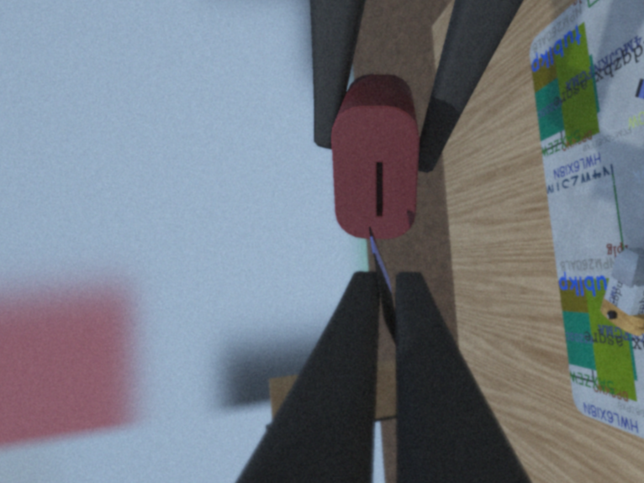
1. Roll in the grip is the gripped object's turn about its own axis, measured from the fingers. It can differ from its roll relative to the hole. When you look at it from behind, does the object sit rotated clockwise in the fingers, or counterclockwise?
counterclockwise
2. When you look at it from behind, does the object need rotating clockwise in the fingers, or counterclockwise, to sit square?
clockwise
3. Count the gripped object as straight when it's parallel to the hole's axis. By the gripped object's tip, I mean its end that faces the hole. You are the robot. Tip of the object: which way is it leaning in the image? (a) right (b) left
b
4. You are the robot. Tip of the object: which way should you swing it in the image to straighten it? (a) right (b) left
a
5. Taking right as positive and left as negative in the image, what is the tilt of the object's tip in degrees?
-8°
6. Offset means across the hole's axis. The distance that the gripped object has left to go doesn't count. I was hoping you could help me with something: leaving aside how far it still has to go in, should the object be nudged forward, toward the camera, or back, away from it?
forward
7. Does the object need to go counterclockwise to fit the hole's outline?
No
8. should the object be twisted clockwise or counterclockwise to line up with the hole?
clockwise
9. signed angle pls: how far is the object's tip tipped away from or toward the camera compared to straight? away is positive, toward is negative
-8°
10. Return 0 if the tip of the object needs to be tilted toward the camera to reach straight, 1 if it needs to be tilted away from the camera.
1
